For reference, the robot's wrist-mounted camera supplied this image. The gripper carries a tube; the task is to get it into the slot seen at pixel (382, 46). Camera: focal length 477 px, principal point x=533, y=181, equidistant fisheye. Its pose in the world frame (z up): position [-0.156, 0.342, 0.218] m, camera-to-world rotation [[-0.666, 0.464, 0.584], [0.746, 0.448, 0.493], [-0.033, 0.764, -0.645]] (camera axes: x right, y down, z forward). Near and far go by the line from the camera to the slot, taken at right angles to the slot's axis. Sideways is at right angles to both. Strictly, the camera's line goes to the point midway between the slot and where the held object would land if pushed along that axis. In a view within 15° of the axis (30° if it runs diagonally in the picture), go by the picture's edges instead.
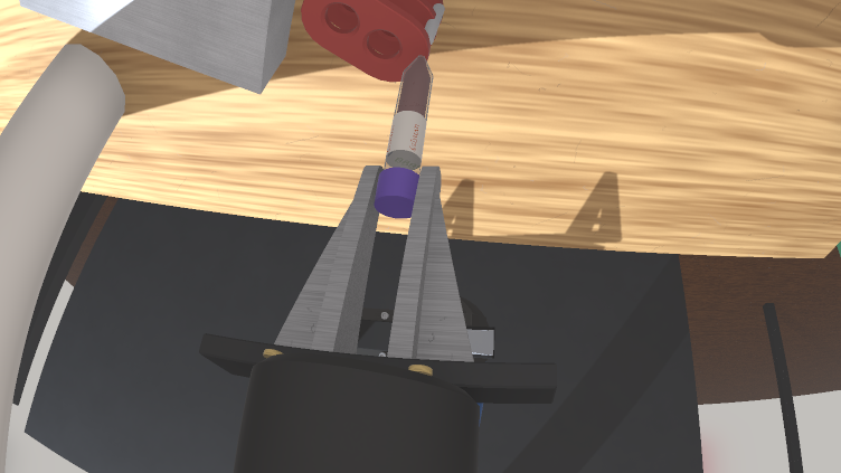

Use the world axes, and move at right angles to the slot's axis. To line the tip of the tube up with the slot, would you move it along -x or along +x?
+x
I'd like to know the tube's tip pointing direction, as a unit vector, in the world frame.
[-0.05, -0.12, -0.99]
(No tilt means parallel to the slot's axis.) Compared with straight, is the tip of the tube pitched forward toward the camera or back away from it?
The tip is pitched forward toward the camera.
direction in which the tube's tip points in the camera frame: [-0.03, -0.83, 0.55]
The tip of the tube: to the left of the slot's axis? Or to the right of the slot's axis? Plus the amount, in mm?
right, 15.5 mm
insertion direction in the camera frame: [0.03, -0.76, 0.64]
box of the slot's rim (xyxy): [365, 32, 399, 61]
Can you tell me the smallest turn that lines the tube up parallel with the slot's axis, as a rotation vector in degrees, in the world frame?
[7, -3, 0]
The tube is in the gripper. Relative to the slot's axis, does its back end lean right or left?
right
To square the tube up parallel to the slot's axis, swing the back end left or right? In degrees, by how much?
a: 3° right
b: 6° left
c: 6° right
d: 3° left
b
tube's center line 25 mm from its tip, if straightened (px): x=406, y=100
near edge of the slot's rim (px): x=387, y=33
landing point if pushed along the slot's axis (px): x=421, y=56
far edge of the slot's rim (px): x=377, y=59
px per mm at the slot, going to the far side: 2.1
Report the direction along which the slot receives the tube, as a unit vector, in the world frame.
[0.00, 0.00, -1.00]
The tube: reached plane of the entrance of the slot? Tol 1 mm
yes
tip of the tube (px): x=421, y=57
